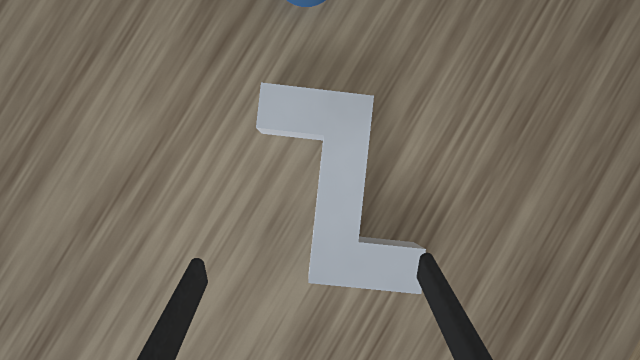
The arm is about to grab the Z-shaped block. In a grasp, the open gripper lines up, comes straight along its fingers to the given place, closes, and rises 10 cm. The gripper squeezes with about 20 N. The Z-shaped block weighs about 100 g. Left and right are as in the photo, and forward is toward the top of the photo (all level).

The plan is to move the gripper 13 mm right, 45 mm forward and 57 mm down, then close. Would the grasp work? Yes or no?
Yes

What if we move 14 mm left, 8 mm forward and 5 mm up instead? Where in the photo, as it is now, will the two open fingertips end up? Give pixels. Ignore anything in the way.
[165, 256] and [387, 251]

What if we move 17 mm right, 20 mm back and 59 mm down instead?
[267, 277] and [411, 273]

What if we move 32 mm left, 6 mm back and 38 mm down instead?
[171, 262] and [335, 258]
